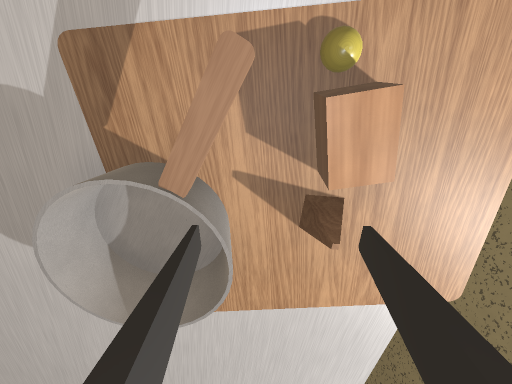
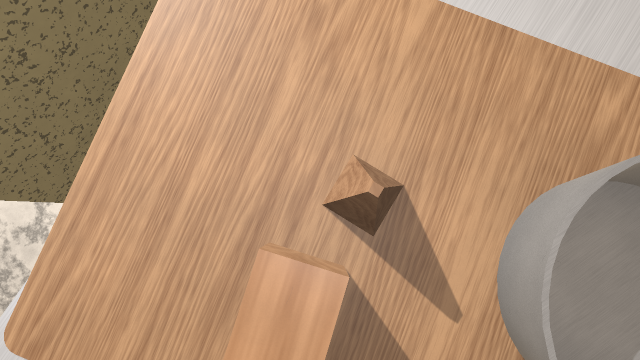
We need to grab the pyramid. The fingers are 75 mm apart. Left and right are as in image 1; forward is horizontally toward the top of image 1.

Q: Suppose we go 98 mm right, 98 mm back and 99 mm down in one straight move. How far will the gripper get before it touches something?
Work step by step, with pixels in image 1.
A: Path of the gripper's tip: [280, 236] to [364, 254]
Height above the table: 128 mm to 29 mm
Nothing is in the way.
Answer: All the way
